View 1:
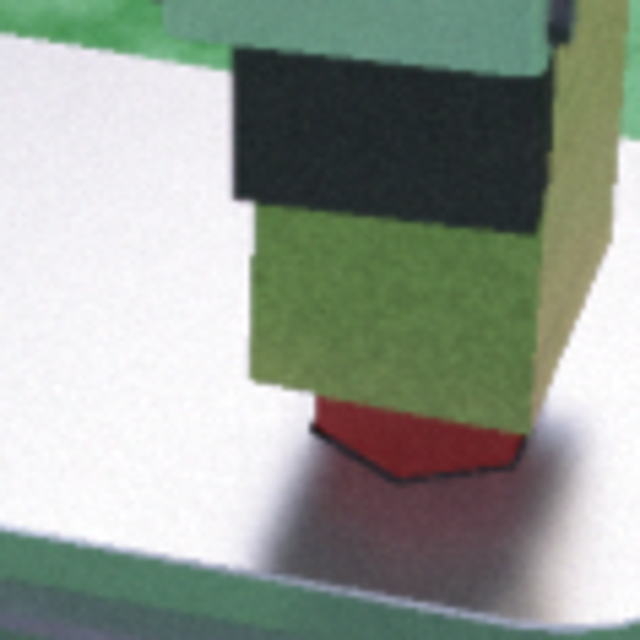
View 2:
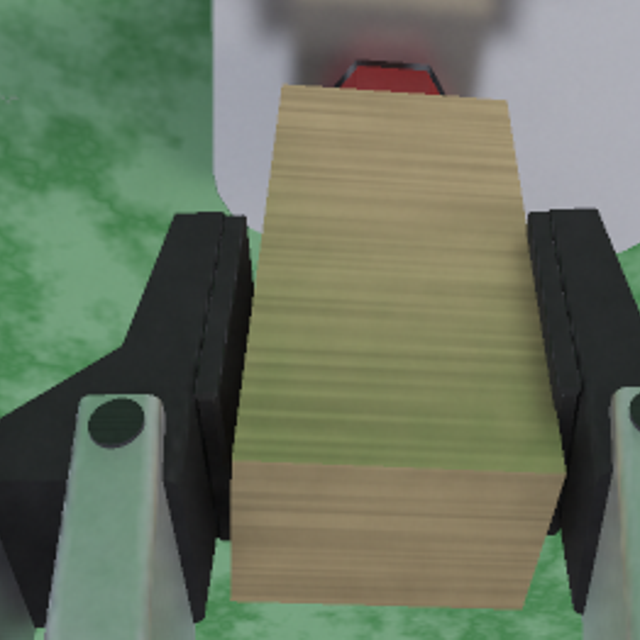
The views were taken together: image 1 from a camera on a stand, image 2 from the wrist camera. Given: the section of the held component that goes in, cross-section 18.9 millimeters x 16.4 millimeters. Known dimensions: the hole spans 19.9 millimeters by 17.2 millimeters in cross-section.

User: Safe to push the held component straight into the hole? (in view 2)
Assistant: Yes. It's lined up and straight, so guide it straight in.
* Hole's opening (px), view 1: [426, 416]
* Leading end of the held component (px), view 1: [427, 414]
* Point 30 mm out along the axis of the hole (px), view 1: [440, 102]
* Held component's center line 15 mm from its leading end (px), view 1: [435, 260]
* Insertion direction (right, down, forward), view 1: [0.00, 0.84, 0.54]
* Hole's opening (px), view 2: [387, 112]
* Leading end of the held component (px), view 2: [387, 113]
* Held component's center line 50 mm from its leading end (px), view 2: [388, 417]
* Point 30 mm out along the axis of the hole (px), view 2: [388, 268]
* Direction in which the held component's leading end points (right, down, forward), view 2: [-0.03, -0.58, 0.81]
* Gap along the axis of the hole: 0.2 mm
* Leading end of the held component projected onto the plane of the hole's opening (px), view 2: [387, 112]
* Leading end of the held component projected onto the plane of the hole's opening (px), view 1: [427, 416]
